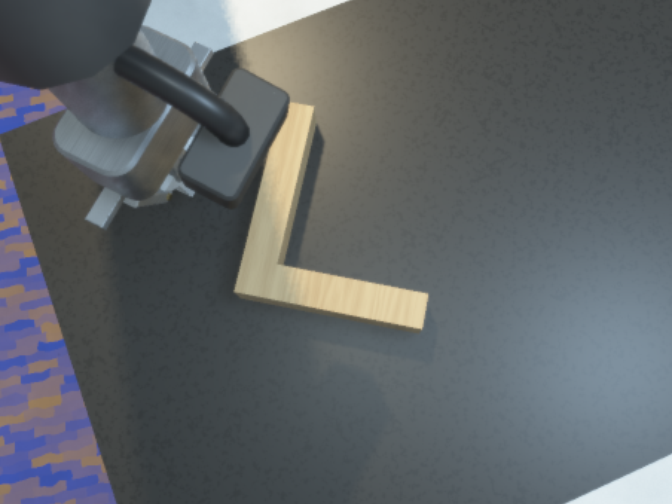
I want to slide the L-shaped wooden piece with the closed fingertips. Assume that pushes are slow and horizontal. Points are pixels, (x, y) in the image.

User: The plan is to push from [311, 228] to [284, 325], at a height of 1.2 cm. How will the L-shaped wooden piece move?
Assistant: It slides along with almost no turn.

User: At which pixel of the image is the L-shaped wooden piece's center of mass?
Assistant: [307, 242]
